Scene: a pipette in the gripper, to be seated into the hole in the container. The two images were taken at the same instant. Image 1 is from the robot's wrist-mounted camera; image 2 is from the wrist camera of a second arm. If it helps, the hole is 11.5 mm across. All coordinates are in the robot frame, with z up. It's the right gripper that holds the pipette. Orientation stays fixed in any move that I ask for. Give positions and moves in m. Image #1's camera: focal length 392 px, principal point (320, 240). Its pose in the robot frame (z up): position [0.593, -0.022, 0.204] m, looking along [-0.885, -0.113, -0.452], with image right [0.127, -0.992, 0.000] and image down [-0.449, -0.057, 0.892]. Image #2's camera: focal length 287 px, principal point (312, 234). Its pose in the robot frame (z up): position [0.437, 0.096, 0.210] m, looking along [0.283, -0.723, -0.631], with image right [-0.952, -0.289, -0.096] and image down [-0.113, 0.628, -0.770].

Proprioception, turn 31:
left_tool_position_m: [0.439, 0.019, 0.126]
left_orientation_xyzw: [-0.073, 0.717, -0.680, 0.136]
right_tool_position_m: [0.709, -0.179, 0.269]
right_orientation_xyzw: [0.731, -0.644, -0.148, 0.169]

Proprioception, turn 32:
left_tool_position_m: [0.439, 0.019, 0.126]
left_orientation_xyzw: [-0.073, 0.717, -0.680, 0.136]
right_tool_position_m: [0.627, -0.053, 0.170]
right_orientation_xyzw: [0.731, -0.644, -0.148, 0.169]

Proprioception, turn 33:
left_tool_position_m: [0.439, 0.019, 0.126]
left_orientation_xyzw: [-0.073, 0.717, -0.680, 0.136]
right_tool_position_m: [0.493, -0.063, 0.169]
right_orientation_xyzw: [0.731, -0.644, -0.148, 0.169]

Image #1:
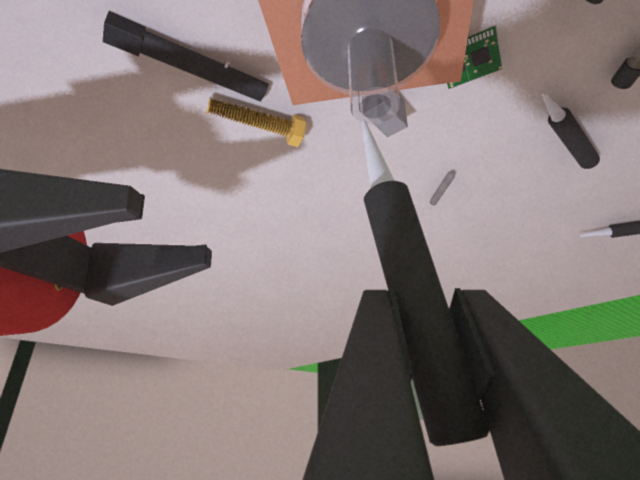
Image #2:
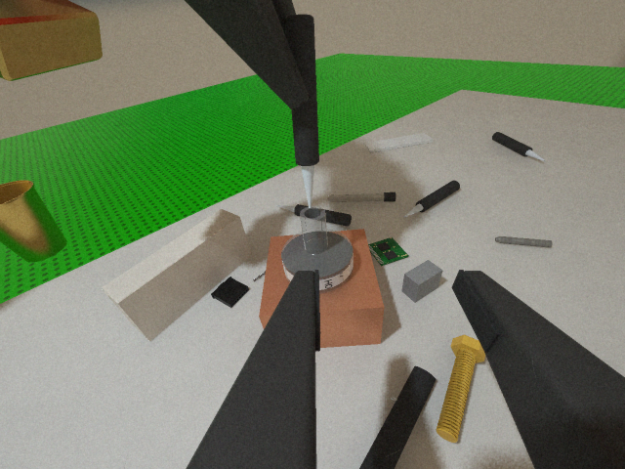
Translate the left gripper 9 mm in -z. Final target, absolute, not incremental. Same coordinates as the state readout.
[0.439, 0.019, 0.117]

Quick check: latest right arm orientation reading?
[0.731, -0.644, -0.148, 0.169]
